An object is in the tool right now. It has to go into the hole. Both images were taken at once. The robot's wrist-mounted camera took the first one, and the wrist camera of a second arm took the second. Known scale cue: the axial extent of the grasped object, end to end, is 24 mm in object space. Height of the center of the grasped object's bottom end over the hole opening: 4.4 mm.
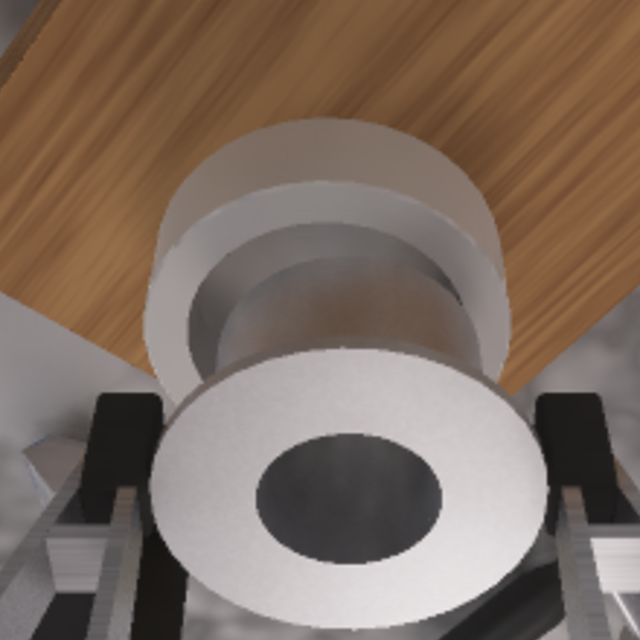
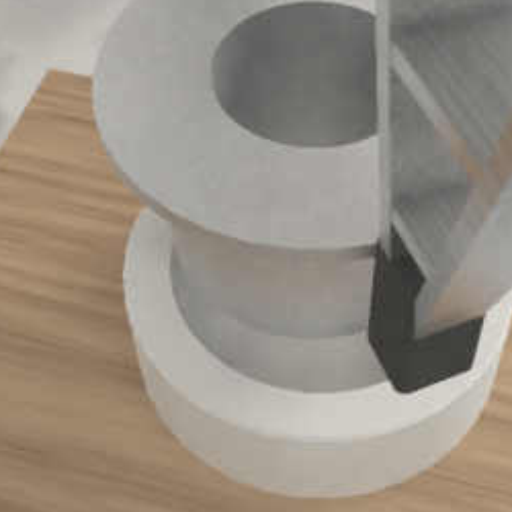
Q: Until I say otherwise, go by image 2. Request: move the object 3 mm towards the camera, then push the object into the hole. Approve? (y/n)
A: Yes. It's already straight, so go ahead.
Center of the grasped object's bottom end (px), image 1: (349, 362)
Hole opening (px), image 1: (327, 339)
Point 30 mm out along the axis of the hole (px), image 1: (324, 513)
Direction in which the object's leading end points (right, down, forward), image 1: [0.00, -0.65, 0.76]
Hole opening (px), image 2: (319, 259)
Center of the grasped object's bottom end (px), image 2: (312, 218)
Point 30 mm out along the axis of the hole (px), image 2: (324, 74)
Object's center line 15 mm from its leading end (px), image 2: (313, 130)
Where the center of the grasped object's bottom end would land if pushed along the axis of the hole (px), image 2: (311, 241)
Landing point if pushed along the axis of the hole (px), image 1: (349, 340)
